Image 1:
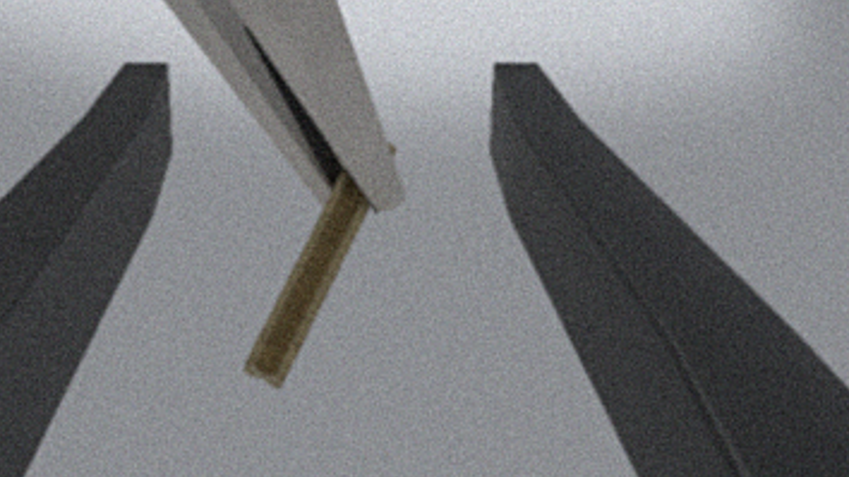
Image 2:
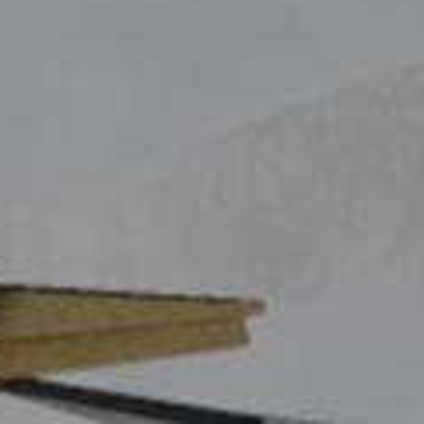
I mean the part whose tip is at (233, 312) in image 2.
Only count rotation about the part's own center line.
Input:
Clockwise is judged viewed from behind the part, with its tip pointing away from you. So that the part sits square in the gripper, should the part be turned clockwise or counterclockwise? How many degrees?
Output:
clockwise, 17 degrees
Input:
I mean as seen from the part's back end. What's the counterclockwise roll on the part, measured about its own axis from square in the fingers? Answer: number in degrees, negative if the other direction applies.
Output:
17
